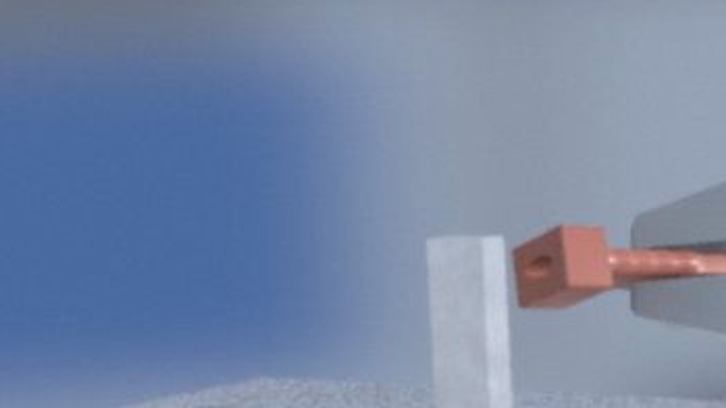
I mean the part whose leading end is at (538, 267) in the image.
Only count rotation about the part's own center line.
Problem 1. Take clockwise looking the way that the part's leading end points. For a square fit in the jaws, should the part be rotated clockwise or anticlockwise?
Anticlockwise
